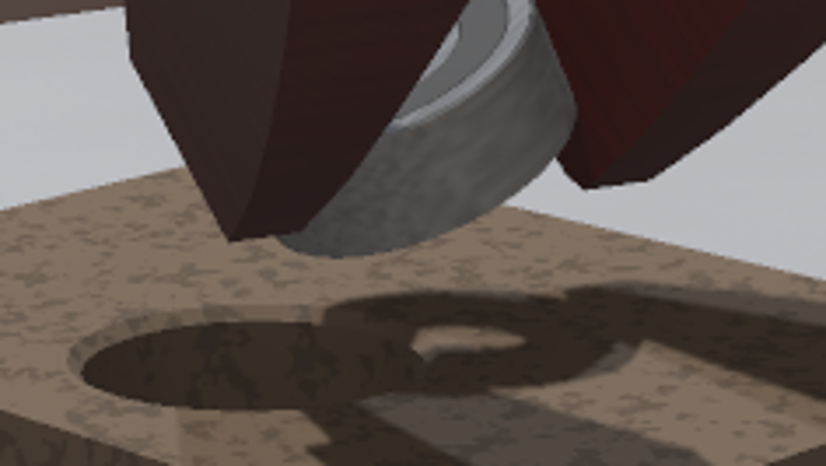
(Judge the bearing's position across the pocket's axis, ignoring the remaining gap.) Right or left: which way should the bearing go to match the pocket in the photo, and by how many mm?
Left, 12.7 mm
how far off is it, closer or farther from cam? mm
farther, 8.1 mm
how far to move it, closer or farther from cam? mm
closer, 8.1 mm
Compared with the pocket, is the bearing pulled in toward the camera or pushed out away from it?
Pushed out
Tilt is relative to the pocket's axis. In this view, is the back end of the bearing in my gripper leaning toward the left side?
Yes
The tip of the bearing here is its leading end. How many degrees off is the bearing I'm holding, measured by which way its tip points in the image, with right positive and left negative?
21°
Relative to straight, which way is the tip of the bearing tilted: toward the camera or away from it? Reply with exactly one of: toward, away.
away
